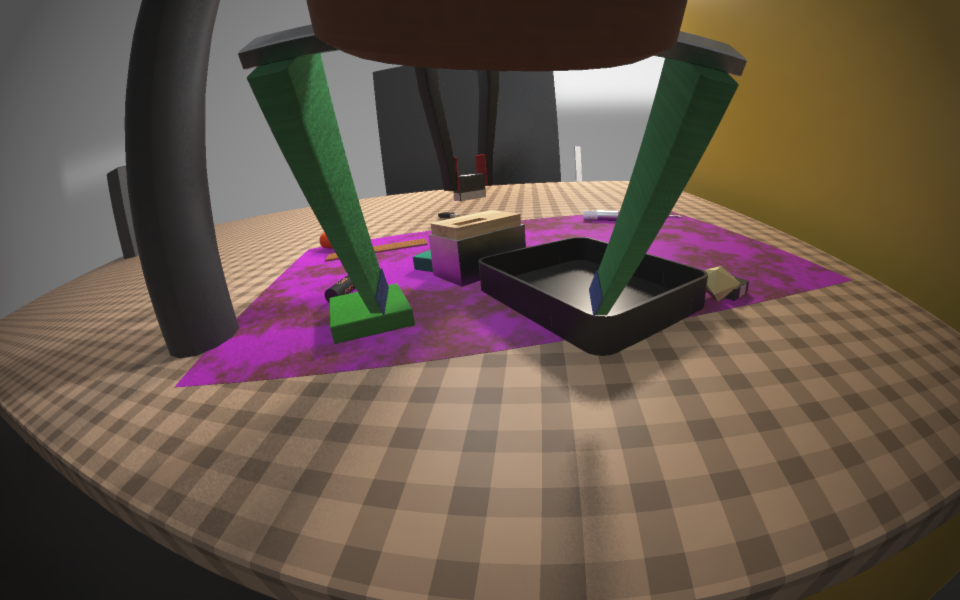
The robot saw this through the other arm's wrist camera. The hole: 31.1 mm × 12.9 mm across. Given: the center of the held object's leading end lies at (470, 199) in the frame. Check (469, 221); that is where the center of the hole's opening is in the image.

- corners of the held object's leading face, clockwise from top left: (454, 200), (479, 196), (486, 197), (460, 201)
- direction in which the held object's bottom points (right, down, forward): [0.07, 0.92, 0.38]
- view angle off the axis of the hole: 79.5 degrees
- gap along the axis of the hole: 1.85 cm
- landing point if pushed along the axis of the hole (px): (472, 219)

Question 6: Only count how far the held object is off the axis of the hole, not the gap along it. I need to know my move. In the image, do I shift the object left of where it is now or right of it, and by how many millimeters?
Left of it, 2.2 mm

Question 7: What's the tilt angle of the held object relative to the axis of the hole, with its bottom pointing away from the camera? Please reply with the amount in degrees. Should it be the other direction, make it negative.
0.2

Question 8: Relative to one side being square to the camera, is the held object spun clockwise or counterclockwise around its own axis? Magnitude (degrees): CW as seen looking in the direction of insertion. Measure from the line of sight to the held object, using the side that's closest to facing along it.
counterclockwise, 35.0 degrees

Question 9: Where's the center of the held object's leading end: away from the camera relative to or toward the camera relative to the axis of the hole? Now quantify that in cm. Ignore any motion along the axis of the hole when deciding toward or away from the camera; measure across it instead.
Unclear from this view: probably between 0.50 cm toward and 1.50 cm away. A closer look or another angle would help.
